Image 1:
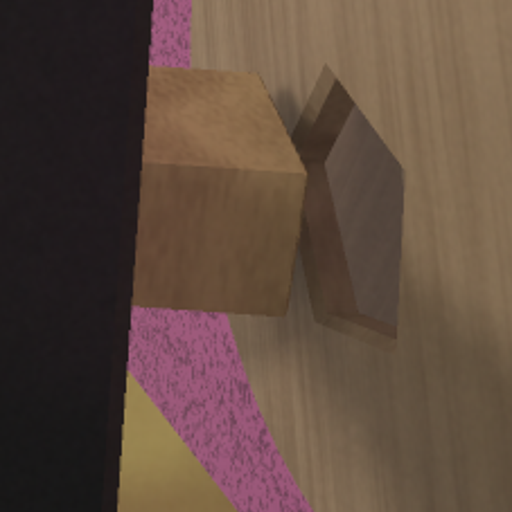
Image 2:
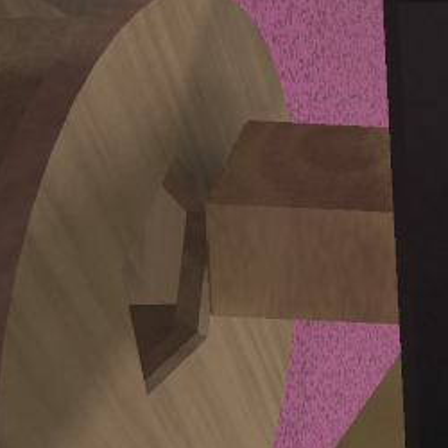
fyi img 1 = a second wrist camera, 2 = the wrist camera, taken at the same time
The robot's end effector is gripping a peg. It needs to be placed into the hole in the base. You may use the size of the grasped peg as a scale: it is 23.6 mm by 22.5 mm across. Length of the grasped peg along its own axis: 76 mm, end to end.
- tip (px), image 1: (260, 196)
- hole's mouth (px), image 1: (339, 211)
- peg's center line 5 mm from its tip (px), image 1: (210, 193)
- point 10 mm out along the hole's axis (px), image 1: (233, 211)
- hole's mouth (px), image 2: (178, 270)
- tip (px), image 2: (236, 218)
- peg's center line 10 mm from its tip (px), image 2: (316, 222)
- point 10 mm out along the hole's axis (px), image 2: (262, 269)
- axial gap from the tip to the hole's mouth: 4 mm
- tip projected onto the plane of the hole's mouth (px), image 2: (202, 218)
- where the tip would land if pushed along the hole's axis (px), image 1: (302, 196)
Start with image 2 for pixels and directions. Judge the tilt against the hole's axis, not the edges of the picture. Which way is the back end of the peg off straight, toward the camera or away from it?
Away from the camera, by 2°.
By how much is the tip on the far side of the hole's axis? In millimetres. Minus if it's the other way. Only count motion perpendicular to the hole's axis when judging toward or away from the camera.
6
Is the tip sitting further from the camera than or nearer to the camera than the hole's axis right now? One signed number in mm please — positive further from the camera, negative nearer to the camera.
6
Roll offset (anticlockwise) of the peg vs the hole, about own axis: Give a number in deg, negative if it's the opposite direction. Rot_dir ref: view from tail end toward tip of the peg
-5
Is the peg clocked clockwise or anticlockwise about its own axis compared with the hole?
clockwise
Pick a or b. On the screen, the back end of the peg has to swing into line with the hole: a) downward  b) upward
b
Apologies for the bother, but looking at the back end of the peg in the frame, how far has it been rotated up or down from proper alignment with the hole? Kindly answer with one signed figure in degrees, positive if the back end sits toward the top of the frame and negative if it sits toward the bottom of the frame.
-3°
